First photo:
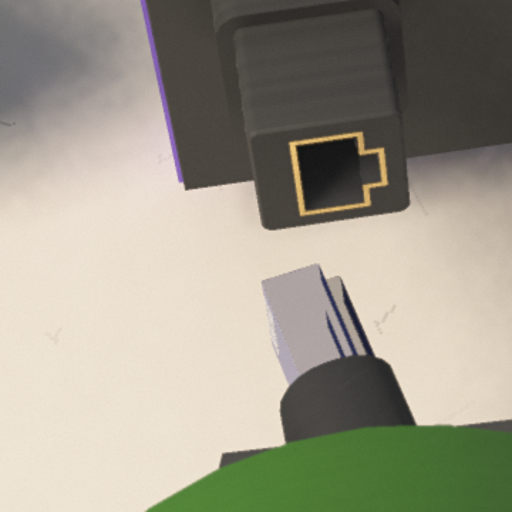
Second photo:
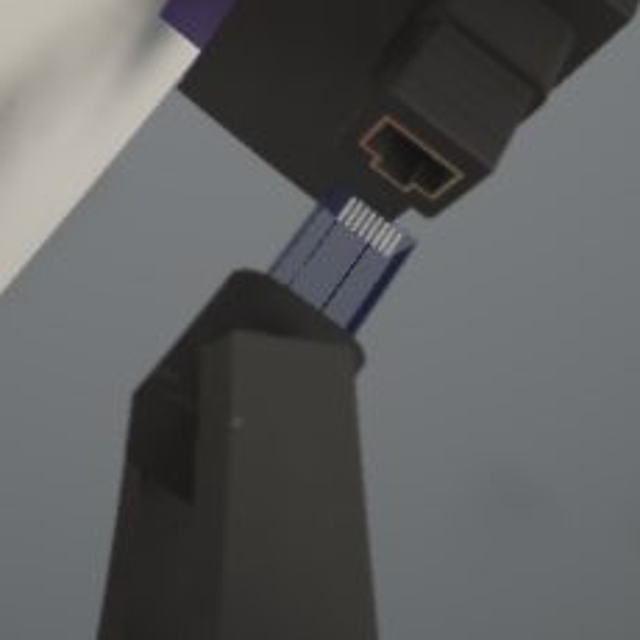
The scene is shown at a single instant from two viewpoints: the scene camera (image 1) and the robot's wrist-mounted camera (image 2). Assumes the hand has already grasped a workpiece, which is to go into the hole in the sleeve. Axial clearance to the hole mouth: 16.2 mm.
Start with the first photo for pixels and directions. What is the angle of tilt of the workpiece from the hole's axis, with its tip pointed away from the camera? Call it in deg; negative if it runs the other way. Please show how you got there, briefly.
Tip at (294, 302)
10 mm back along its center line: (323, 371)
If it were straight, that would be at (304, 376)
The difference has a component of 0.5 px closer to the camera
At about 5.31 px/mm, that's 0.5 / 5.31 = 0.1 mm
Its rear end leans asin(0.1 / 10) = 1° that way, so its tip points farther from the camera
So: 1
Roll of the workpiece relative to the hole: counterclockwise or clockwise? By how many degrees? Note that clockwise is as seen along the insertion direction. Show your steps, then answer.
Across its tip, its midline runs from (256, 314) to (331, 290)
Matched to the hole, that would run from (256, 314) to (331, 290)
So it's rolled about 0°
So: 0°
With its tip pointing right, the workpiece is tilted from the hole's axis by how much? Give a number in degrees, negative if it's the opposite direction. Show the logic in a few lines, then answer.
Tip at (294, 302)
10 mm back along its center line: (323, 371)
If it were straight, that would be at (304, 376)
The difference has a component of 19.0 px right
At about 9.27 px/mm, that's 19.0 / 9.27 = 2.0 mm
Its rear end leans asin(2.0 / 10) = 12° that way, so its tip points left
So: -12
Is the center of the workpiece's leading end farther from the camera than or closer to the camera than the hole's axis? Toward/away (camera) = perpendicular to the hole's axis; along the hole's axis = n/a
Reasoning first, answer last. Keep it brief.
The first photo: tip at (294, 302), hole at (330, 174)
The second photo: tip at (370, 218), hole at (410, 159)
Let g be the gap along the axis, d the offset away from the first photo's camera, and s the offset to the right in the first photo
s ≈ -6.2 mm
In the first photo it looks 13.4 mm out along the axis: 0.77 g + 0.64 d + 0.01 s = 13.4
In the second photo it looks -0.2 mm across the axis (right is positive): -0.98 d - 0.19 s = -0.2
Solving: g = 16.3 mm, d = 1.4 mm
So: Farther
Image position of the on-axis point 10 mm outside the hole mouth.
(341, 242)
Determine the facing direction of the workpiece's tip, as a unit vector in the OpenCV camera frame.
[-0.34, -0.73, 0.59]
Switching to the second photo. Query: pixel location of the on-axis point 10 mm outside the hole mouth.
(377, 209)
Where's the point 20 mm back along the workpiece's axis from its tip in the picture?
(274, 349)
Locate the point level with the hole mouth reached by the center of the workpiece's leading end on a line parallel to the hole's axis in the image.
(424, 132)
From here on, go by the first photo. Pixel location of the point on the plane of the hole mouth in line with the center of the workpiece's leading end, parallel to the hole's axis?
(278, 189)
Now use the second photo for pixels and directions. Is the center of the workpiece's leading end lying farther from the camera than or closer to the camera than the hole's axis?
Closer
